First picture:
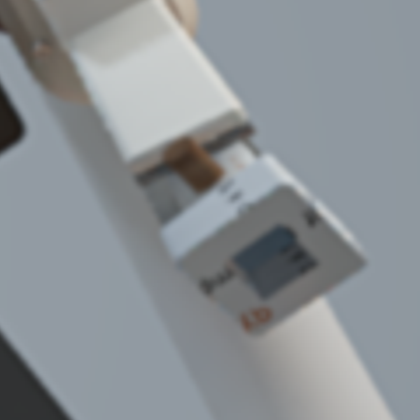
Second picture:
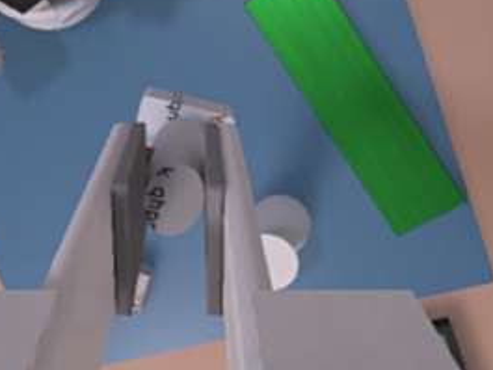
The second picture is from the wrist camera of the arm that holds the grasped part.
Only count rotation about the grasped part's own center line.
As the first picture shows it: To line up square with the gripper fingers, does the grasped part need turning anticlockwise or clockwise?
Clockwise
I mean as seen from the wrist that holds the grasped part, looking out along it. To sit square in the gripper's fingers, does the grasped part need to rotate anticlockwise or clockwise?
Anticlockwise
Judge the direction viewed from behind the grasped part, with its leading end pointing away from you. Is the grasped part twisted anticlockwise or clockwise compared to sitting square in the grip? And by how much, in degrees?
14° clockwise
